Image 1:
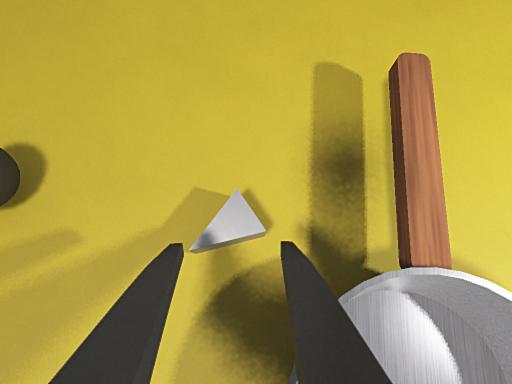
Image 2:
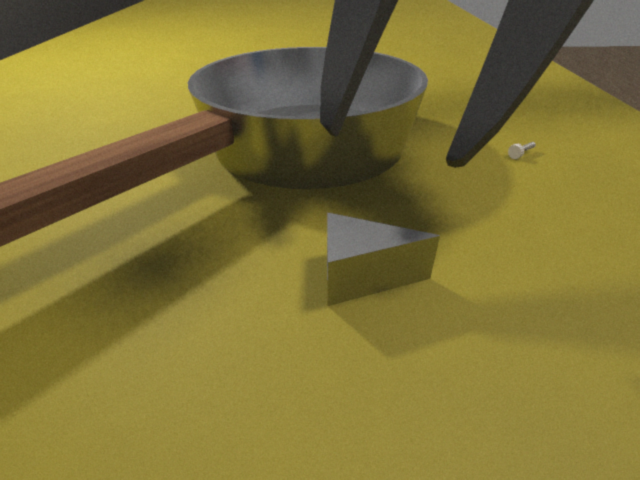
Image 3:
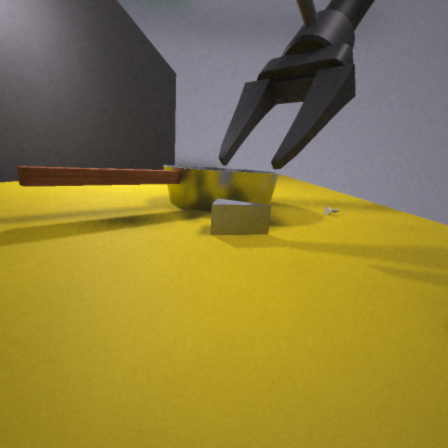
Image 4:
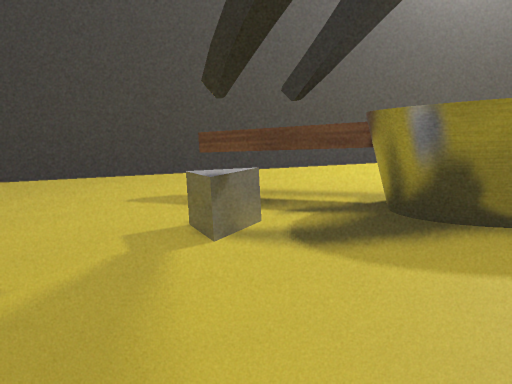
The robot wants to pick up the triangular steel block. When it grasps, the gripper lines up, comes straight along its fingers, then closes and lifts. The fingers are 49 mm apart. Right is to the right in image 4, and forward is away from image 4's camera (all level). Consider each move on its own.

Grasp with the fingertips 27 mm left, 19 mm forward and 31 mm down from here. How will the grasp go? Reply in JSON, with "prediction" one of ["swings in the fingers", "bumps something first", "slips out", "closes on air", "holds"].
{"prediction": "slips out"}

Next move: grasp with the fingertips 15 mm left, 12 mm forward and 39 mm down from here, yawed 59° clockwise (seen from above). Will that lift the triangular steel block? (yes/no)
yes

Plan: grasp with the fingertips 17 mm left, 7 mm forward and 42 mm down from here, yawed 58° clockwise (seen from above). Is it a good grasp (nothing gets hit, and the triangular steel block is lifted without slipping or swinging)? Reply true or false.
true

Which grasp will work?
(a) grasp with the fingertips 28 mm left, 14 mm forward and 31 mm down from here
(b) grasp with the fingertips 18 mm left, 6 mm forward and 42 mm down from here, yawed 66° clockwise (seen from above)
(b)

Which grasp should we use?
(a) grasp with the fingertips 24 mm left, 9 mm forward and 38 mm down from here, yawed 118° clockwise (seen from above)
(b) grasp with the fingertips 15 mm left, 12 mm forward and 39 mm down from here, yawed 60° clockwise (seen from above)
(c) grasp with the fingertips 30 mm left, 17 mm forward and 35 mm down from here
(b)

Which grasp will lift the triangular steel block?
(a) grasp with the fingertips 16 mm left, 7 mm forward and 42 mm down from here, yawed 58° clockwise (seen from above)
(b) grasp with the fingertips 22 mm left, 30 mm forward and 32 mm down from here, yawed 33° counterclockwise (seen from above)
(a)
